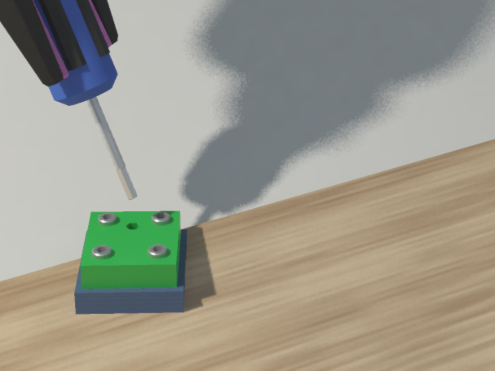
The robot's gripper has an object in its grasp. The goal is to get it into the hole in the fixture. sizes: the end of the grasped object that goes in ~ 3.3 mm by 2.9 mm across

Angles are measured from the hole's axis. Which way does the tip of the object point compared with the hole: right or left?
Right

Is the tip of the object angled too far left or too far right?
Too far right

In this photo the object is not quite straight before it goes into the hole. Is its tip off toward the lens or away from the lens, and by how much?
Toward the lens, 20°
